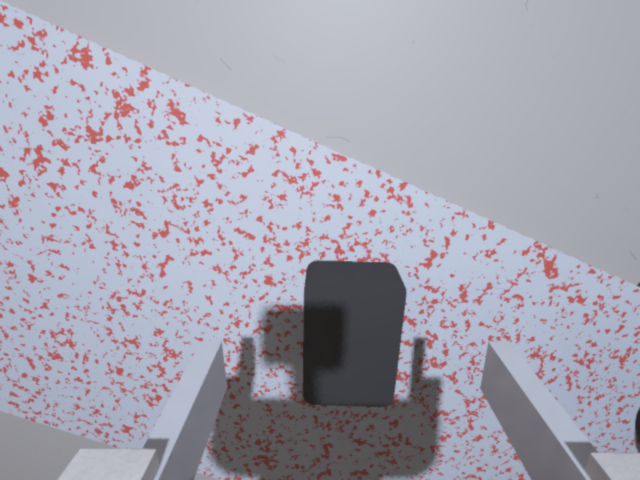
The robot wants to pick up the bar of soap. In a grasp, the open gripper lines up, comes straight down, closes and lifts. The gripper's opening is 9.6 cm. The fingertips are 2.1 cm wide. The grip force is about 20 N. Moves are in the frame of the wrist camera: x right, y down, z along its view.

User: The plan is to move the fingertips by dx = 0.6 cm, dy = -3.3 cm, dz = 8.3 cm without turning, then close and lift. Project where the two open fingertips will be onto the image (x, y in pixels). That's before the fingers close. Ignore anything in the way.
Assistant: (271, 261) and (429, 261)

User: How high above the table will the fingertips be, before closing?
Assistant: 0.5 cm

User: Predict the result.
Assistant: It's held firmly, and lifts cleanly.
